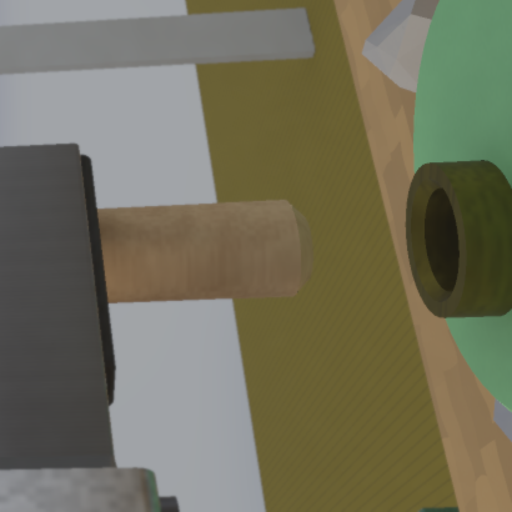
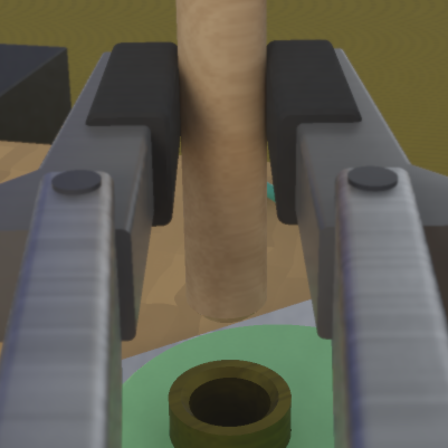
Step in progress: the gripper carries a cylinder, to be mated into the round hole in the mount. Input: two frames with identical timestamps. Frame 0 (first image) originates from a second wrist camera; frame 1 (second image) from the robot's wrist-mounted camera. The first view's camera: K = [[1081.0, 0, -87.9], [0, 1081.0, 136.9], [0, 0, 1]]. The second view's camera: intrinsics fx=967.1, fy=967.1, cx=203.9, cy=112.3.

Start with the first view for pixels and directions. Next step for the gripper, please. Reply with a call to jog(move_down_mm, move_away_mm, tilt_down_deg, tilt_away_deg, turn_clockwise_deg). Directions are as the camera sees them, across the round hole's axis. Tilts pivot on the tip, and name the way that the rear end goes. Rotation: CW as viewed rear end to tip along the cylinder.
jog(-0.3, -0.1, 0, 0, 0)
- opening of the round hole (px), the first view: (433, 239)
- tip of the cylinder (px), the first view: (304, 247)
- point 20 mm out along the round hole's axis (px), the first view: (271, 246)
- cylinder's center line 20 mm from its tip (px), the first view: (145, 254)
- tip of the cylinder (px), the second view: (226, 308)
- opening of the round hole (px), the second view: (229, 395)
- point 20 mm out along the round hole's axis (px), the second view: (228, 284)
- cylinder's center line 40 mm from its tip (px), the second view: (222, 57)
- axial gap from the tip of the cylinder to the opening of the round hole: 16 mm
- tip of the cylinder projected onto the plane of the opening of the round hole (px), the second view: (228, 395)
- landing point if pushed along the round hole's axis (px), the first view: (433, 242)
